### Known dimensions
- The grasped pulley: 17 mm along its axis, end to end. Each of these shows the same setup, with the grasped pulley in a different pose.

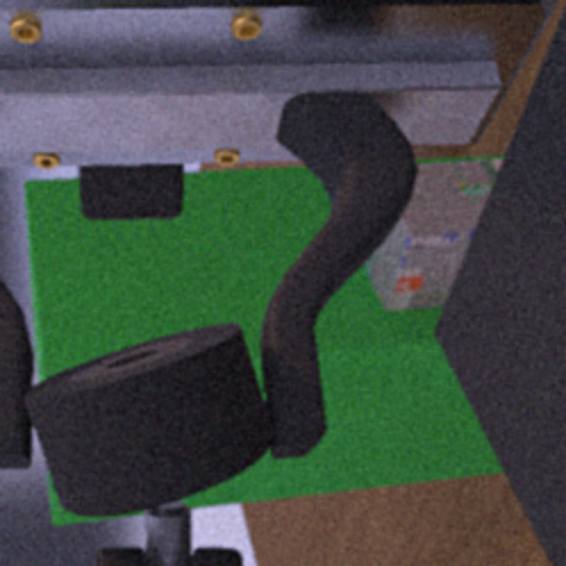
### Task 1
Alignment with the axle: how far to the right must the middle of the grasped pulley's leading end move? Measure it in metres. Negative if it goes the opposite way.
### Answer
-0.0002

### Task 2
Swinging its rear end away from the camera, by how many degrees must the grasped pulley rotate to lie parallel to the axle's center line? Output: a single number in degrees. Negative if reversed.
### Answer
0.8

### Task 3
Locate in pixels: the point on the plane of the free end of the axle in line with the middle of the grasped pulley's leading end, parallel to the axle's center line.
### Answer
(169, 511)

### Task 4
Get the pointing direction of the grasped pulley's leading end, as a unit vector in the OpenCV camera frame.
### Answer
[0.30, 0.95, 0.10]

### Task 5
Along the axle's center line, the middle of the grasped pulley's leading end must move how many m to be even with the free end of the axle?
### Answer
0.0060 m

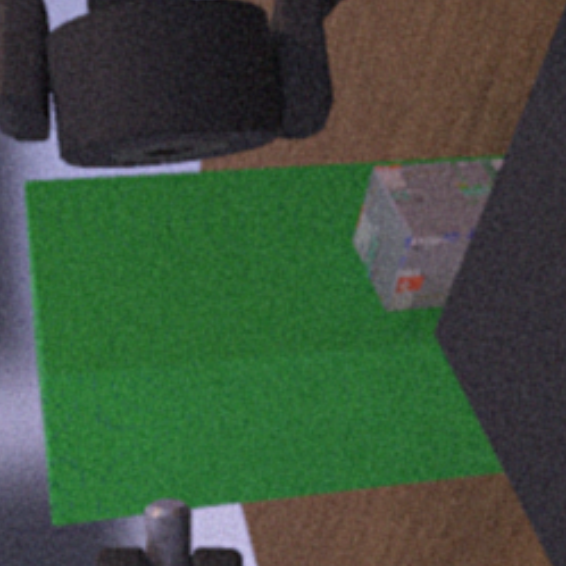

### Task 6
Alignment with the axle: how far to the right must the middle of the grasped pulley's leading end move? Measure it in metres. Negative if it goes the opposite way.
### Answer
-0.0014

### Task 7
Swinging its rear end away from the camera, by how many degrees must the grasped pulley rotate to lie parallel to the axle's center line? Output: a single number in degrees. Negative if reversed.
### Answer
-1.9

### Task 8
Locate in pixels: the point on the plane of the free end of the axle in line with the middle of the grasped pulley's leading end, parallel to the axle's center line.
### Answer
(176, 500)

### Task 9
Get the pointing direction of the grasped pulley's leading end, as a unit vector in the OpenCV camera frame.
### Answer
[0.11, 0.99, 0.06]

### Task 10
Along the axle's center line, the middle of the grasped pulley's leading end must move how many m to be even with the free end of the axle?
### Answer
0.0529 m

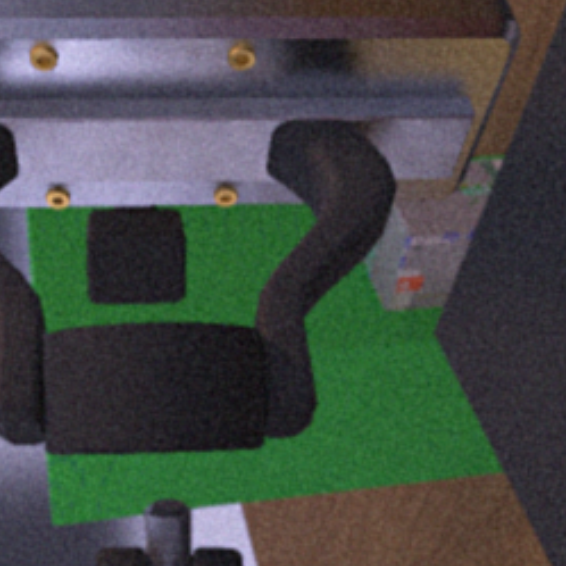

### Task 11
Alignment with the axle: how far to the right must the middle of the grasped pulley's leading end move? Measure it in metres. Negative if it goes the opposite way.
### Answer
0.0018

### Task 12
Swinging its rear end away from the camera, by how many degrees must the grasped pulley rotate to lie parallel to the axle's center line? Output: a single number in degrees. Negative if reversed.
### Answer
-12.3

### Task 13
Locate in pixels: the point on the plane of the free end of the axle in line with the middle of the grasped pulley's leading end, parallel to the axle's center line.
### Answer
(156, 506)

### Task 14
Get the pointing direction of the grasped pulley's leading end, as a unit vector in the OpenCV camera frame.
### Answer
[0.03, 0.99, -0.12]

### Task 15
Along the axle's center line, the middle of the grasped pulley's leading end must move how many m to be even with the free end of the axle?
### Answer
0.0083 m

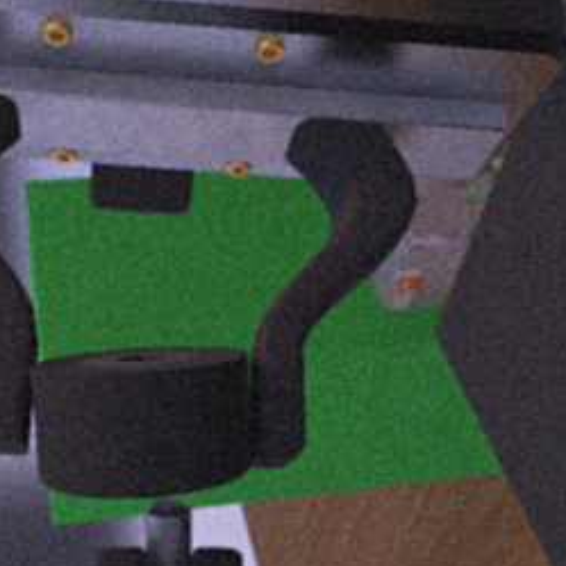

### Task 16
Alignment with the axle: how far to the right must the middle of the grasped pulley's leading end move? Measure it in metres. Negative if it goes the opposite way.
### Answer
0.0031

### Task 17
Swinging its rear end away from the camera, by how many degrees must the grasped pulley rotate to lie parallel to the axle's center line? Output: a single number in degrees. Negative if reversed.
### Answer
-1.0

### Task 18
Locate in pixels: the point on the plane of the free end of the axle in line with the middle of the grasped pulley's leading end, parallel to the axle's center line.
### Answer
(147, 500)

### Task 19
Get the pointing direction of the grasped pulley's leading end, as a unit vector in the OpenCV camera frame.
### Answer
[0.06, 1.00, 0.07]

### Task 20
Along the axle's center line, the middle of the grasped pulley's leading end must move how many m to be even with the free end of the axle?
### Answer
0.0046 m

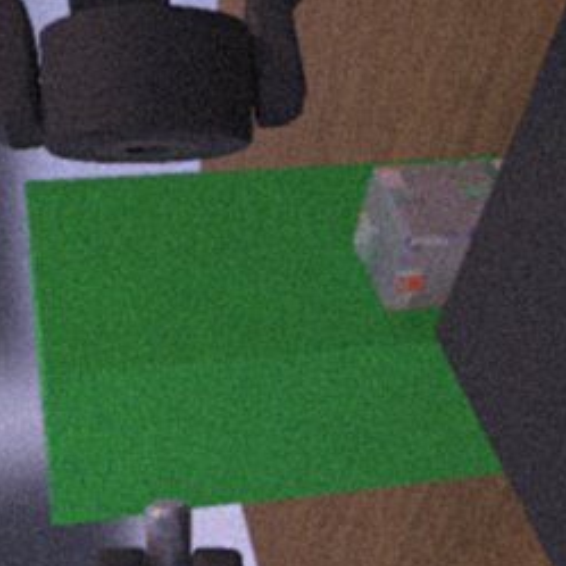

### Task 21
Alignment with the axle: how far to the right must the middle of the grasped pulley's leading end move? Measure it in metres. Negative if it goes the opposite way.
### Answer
0.0019

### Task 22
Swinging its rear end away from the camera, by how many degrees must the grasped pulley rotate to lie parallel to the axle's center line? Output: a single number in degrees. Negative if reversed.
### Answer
-2.8

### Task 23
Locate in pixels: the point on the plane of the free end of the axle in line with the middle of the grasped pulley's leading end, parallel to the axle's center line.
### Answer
(155, 487)

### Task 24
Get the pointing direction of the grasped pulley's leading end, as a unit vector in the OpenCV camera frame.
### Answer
[0.03, 1.00, 0.04]

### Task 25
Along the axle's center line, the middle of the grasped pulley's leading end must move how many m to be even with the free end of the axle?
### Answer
0.0540 m

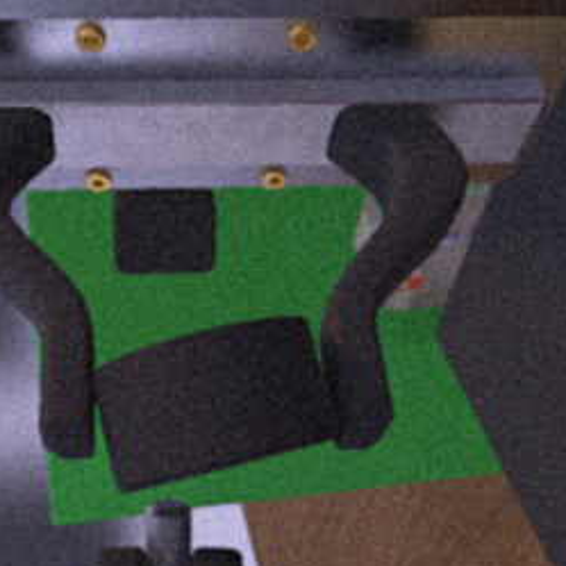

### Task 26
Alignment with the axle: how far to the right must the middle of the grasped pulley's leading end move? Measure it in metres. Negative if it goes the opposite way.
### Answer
-0.0092

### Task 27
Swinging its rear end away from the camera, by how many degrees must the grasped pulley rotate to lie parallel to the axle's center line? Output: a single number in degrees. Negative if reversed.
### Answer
-15.4

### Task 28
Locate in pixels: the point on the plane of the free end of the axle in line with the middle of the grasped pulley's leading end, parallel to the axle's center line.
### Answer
(230, 517)

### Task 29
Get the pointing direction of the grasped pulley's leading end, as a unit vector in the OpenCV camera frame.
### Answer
[0.25, 0.95, -0.18]

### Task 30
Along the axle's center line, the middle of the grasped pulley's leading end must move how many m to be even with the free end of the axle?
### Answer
0.0073 m

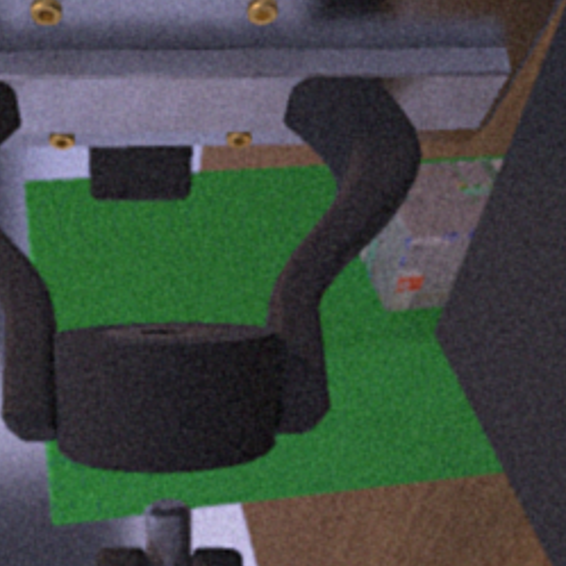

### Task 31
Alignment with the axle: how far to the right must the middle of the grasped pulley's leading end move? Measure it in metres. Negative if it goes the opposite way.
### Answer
0.0000

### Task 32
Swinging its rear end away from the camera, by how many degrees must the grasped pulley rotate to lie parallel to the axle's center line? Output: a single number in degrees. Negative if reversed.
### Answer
0.0

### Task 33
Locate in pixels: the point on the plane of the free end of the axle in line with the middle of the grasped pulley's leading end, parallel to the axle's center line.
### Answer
(167, 503)

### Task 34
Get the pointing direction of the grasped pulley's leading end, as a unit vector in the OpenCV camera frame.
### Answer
[0.02, 1.00, 0.09]

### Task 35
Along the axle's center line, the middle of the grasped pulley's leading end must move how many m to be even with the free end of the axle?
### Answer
0.0088 m

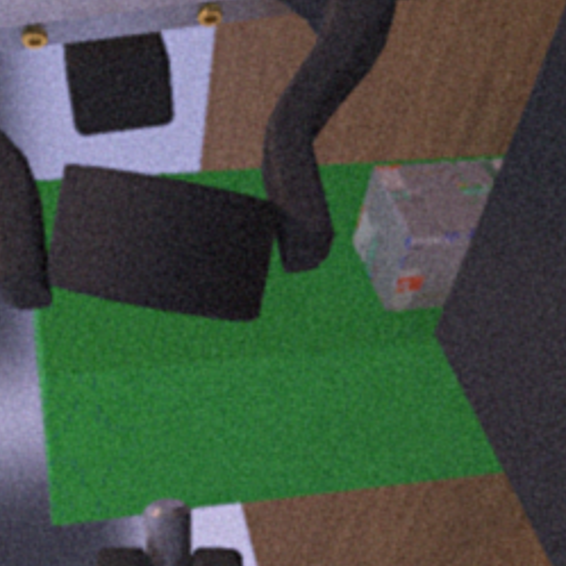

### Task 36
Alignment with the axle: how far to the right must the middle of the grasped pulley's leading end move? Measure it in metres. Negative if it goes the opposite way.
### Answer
0.0019

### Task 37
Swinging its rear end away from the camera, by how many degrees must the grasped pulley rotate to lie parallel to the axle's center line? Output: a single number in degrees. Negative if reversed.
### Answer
-0.1

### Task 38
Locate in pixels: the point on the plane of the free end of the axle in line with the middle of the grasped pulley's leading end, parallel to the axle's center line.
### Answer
(155, 500)

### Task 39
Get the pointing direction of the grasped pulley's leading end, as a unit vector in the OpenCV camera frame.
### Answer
[-0.18, 0.98, 0.08]

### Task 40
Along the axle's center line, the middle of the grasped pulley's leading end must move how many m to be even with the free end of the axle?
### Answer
0.0307 m
